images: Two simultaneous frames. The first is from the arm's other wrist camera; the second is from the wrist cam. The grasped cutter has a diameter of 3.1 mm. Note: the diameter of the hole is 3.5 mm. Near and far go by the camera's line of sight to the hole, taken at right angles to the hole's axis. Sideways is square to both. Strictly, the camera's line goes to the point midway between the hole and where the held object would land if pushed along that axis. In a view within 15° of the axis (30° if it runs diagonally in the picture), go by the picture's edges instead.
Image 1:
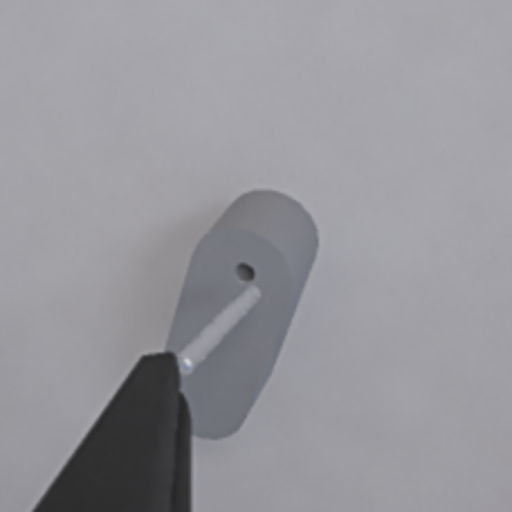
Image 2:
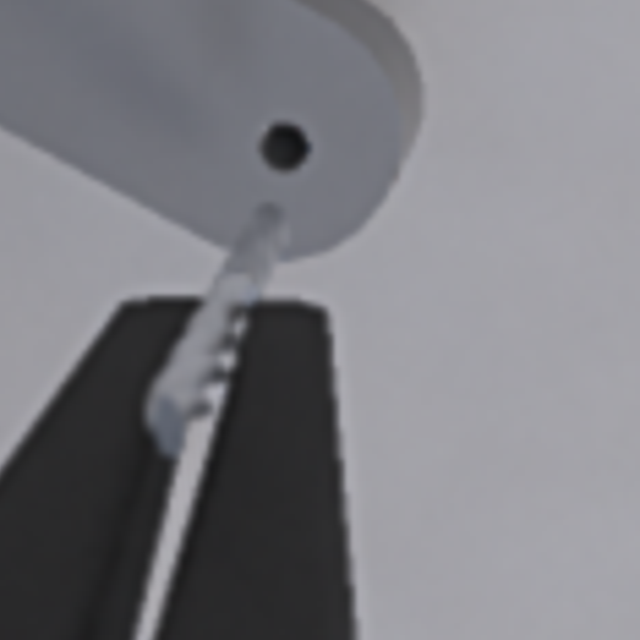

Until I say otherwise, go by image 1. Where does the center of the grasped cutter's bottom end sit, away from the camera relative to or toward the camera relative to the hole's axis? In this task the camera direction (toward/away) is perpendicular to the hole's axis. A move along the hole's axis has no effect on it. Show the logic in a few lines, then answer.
Image 1: leading end at [252, 292], hole at [244, 273]
Image 2: leading end at [270, 224], hole at [283, 147]
Let g be the gap along the axis, d the offset away from image 1's camera, and s the offset to the right in image 1
s ≈ 3.0 mm
In image 1 it looks 1.8 mm out along the axis: 0.56 g + 0.83 d - 0.01 s = 1.8
In image 2 it looks 2.8 mm across the axis (right is positive): -1.0 d - 0.03 s = 2.8
Solving: g = 7.6 mm, d = -2.9 mm
So: toward
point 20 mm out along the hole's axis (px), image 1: [202, 331]
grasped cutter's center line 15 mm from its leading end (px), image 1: [215, 332]
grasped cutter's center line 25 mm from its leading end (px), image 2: [237, 290]
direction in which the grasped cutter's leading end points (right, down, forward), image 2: [-0.02, -0.17, 0.99]
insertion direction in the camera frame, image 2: [0.06, -0.22, 0.97]
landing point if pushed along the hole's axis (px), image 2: [286, 203]
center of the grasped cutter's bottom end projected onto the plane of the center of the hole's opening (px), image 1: [266, 271]
